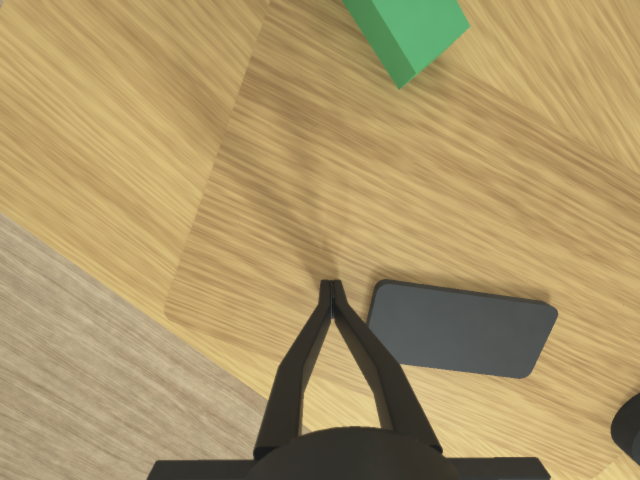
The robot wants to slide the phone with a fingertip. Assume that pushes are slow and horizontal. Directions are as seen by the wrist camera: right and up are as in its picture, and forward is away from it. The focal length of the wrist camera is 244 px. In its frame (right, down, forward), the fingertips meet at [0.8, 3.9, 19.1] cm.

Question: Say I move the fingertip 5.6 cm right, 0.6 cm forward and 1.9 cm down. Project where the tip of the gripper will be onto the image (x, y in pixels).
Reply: [399, 312]

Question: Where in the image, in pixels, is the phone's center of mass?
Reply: [455, 330]

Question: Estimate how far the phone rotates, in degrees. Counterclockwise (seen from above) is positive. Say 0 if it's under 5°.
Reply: 0
